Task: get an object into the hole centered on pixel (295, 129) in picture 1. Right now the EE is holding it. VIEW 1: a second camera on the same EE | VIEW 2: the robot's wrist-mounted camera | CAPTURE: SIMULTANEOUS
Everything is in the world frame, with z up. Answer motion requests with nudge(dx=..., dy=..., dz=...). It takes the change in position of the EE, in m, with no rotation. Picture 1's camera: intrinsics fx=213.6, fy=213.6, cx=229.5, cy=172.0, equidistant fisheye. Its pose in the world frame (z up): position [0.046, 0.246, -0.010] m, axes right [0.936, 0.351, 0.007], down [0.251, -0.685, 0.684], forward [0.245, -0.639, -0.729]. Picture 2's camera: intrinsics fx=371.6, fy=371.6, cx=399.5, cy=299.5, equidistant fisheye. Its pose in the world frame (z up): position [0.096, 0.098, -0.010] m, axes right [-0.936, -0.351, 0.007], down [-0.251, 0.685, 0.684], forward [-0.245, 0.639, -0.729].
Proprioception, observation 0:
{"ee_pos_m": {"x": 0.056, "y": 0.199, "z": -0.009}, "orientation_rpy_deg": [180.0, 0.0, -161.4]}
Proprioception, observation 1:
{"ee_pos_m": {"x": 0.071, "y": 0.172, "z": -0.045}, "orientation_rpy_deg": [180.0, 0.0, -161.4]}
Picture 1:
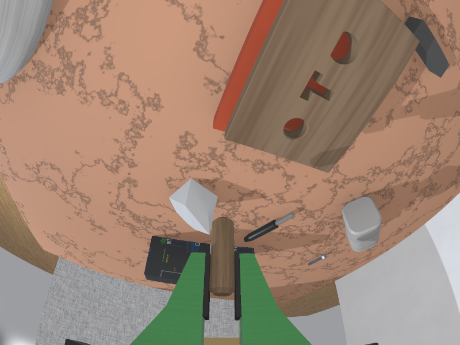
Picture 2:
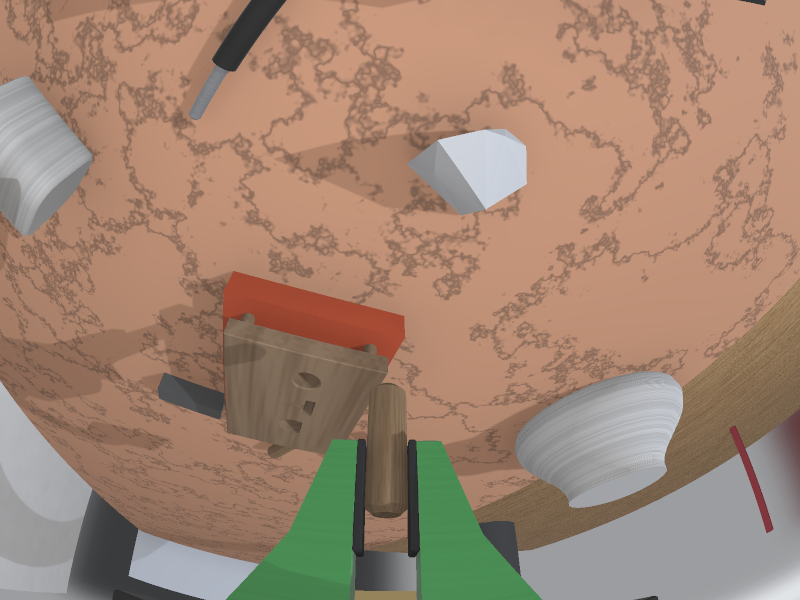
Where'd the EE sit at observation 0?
{"x": 0.056, "y": 0.199, "z": -0.009}
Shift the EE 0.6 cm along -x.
nudge(dx=-0.006, dy=0.000, dz=0.000)
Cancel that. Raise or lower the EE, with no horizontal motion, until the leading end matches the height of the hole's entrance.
nudge(dx=0.000, dy=0.000, dz=-0.023)
